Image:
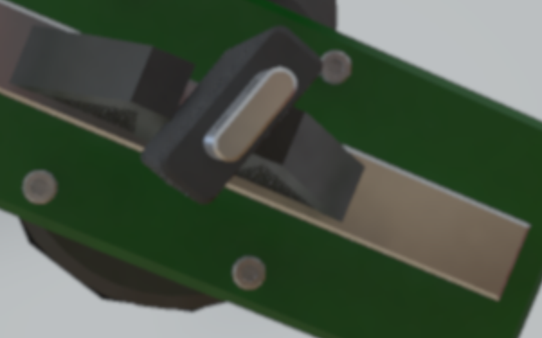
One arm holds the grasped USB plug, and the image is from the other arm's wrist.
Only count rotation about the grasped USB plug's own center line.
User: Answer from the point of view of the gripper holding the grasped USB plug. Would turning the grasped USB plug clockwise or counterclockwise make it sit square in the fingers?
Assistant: Clockwise
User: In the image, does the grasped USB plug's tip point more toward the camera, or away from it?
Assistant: Toward
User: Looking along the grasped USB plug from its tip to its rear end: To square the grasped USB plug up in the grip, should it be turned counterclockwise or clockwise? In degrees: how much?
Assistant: Counterclockwise, 18 degrees
